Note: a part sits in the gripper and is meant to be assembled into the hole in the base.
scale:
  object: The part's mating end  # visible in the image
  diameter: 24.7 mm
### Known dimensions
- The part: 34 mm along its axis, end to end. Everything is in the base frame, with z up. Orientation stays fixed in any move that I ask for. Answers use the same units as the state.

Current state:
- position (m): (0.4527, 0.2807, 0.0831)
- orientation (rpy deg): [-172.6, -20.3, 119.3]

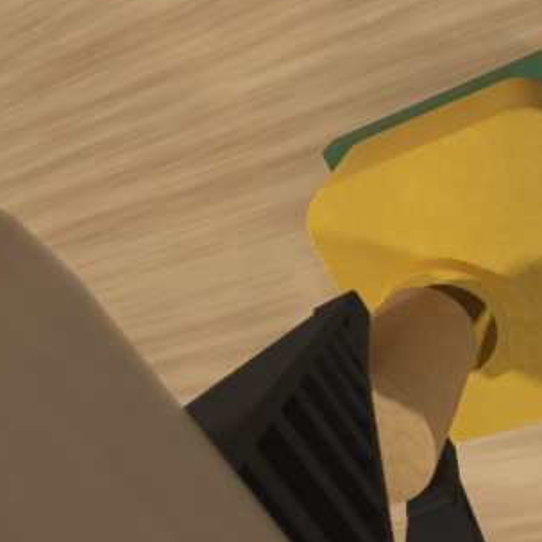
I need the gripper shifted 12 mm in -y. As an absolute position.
(0.4527, 0.2687, 0.0831)
